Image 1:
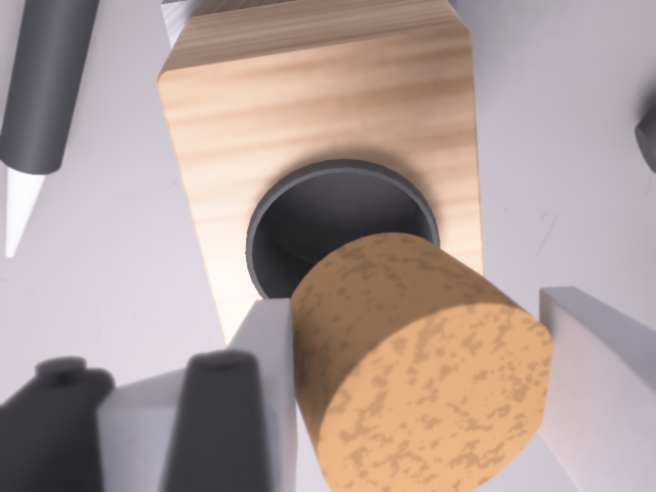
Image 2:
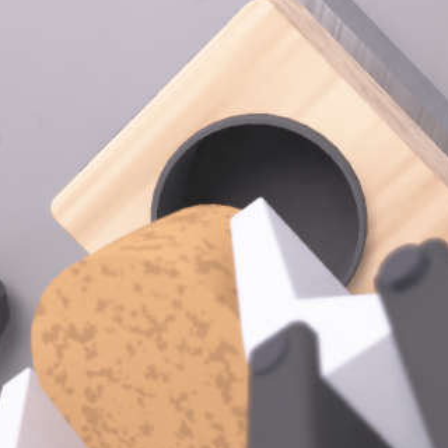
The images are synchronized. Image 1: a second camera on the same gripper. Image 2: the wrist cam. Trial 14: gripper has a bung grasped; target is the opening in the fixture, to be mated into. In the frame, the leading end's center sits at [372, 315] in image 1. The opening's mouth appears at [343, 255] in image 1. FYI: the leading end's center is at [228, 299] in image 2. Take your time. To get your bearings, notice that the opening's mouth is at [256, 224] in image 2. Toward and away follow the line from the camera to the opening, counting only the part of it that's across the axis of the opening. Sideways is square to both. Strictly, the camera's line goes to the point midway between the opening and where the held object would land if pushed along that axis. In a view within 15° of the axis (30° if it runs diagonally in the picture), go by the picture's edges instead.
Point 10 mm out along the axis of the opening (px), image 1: [345, 284]
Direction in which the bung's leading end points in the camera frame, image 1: [-0.35, -0.48, 0.80]
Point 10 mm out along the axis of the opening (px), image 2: [246, 239]
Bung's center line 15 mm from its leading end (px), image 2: [179, 349]
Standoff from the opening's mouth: 25.0 mm
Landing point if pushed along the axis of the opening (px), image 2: [253, 254]
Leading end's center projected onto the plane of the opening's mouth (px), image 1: [361, 237]

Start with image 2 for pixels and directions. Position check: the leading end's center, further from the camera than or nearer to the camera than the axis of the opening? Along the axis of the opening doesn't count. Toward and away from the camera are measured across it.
Further

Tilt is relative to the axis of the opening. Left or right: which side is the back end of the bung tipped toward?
Left

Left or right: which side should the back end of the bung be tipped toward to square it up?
Right

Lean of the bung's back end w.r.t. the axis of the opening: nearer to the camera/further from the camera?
Further

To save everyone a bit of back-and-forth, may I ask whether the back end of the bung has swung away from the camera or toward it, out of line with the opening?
Away
